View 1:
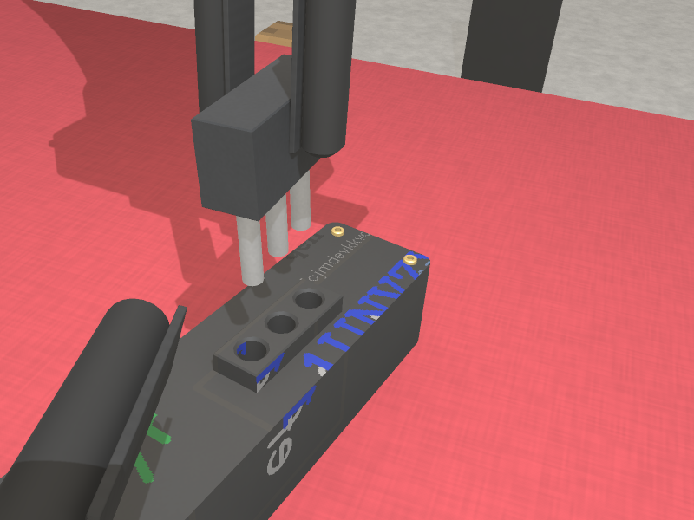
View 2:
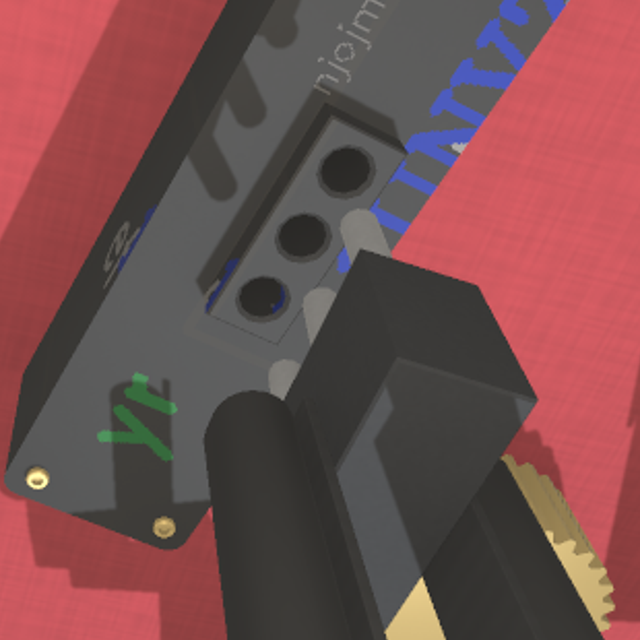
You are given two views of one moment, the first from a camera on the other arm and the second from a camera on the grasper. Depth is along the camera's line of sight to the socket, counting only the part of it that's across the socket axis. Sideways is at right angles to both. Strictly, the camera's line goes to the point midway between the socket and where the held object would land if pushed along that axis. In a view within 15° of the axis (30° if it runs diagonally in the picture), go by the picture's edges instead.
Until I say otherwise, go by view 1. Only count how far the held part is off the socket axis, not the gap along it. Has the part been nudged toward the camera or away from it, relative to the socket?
Away from it
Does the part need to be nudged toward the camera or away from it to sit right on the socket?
Toward it
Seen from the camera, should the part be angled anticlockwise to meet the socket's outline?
No
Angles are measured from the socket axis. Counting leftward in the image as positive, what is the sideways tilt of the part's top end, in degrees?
3°
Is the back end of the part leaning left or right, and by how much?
Left, 3°
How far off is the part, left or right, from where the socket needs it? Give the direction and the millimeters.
1 mm left
